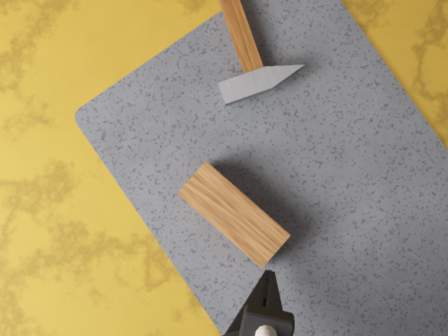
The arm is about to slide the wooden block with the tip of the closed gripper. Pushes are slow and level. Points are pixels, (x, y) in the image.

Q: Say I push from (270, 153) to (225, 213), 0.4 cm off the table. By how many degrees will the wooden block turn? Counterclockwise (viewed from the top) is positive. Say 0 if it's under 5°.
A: 29
